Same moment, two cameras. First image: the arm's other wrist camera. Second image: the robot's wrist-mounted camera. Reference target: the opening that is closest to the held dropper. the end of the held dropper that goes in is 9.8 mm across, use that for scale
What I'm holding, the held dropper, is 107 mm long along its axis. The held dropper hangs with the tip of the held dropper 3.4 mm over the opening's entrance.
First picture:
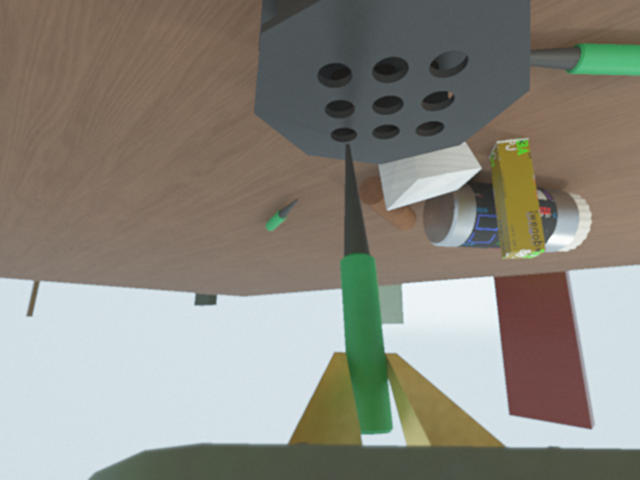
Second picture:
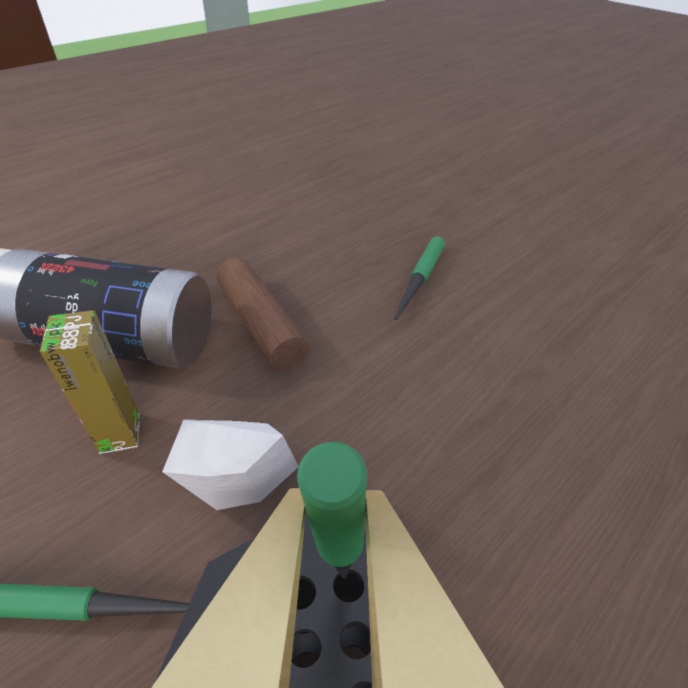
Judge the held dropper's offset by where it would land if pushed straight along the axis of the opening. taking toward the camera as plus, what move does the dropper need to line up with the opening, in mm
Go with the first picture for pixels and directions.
+2.2 mm
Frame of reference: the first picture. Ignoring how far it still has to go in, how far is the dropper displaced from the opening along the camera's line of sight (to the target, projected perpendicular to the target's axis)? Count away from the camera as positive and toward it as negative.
+2.2 mm
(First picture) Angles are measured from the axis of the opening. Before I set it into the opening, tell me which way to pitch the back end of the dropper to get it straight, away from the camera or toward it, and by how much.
Away from the camera by 11°
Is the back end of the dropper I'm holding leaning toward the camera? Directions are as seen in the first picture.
Yes.
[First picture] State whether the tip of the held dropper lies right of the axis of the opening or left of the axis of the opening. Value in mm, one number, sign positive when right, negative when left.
1.6
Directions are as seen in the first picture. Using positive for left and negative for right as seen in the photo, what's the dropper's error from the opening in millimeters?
-1.6 mm
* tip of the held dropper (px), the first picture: (347,145)
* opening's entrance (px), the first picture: (343,135)
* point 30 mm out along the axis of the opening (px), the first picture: (344,202)
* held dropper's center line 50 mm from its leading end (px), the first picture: (356,253)
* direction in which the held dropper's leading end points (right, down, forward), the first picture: [-0.03, -0.90, 0.43]
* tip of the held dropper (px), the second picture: (344,575)
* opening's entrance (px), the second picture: (348,585)
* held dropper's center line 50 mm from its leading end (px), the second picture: (340,544)
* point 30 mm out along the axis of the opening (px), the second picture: (351,550)
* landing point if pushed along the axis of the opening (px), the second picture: (343,579)
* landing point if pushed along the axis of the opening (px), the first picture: (347,137)
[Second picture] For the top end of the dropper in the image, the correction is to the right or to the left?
right
